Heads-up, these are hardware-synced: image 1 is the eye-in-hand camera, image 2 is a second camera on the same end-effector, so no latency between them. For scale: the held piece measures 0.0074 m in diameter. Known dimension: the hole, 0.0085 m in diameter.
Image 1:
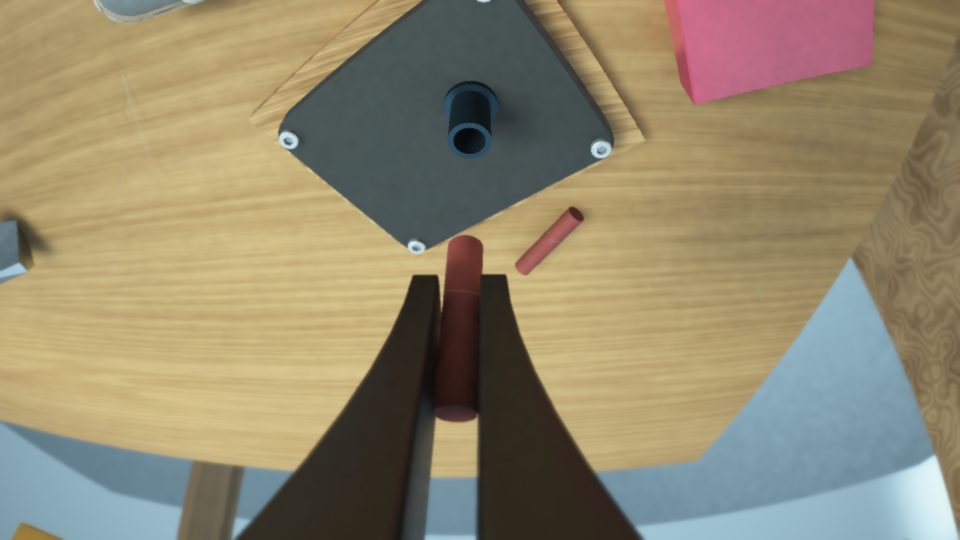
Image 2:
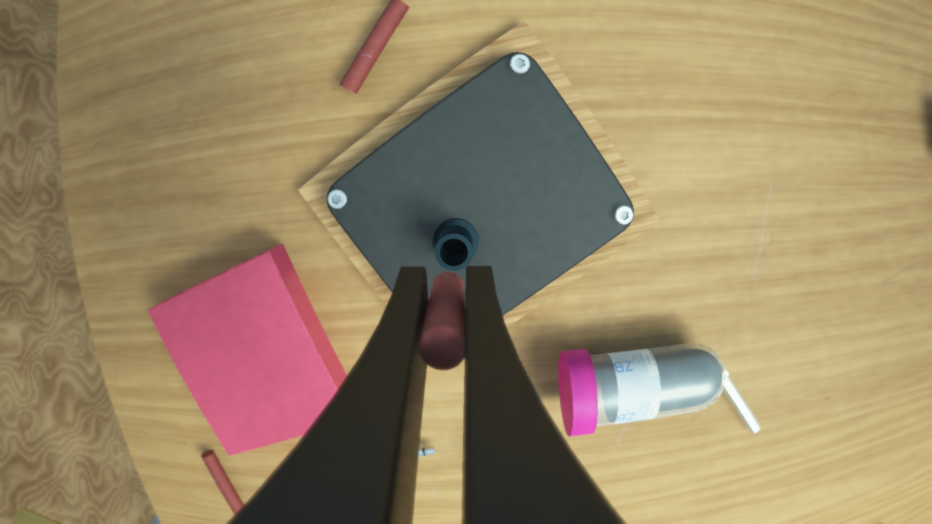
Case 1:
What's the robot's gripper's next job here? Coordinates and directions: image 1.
It's lined up and straight, so slide it straight in.
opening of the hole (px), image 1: [469, 141]
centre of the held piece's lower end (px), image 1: [465, 247]
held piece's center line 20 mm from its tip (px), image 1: [460, 328]
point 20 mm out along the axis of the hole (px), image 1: [467, 190]
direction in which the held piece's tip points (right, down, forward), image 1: [0.03, -0.77, 0.63]
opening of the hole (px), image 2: [453, 252]
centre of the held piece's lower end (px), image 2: [448, 287]
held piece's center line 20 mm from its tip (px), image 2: [445, 314]
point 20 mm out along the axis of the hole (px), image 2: [451, 268]
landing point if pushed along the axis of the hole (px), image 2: [453, 252]
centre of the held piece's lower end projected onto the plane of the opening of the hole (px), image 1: [469, 140]
